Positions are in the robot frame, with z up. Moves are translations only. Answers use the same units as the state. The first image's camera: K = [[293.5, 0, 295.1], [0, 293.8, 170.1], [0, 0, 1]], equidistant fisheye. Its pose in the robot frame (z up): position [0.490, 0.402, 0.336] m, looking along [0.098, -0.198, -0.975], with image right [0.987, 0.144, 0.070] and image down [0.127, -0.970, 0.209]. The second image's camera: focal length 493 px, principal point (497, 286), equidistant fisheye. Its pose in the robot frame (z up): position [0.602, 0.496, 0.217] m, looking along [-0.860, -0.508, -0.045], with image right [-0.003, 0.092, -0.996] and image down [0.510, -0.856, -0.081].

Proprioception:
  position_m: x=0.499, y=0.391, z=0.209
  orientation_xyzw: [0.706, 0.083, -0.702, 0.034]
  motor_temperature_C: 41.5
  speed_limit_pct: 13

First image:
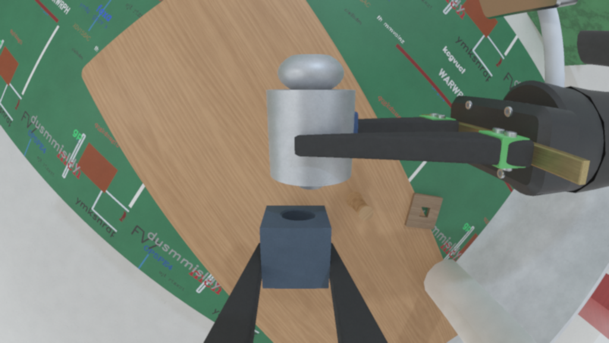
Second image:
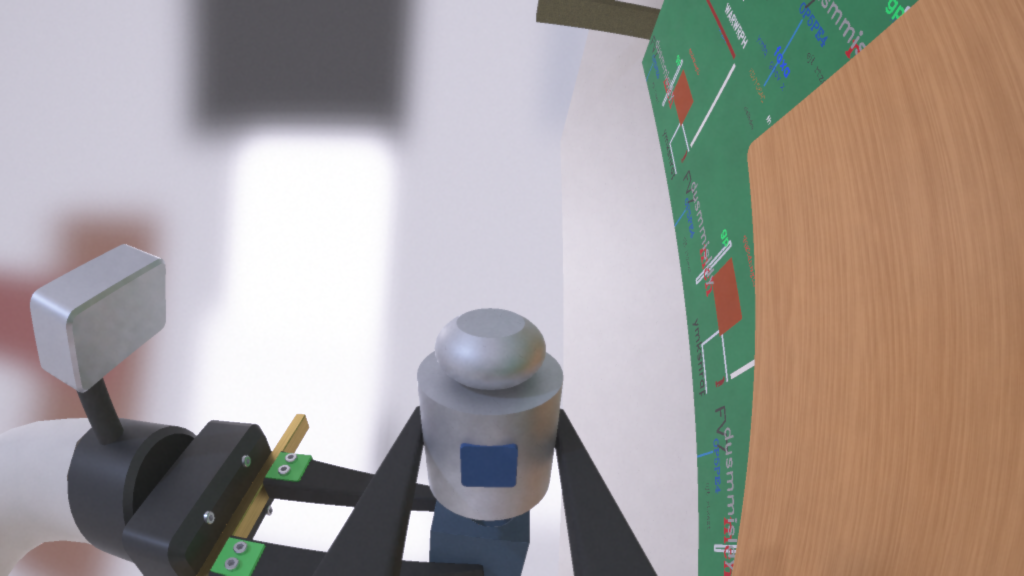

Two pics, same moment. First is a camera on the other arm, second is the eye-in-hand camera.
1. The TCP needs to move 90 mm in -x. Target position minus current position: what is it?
x=-0.090, y=0.000, z=0.000
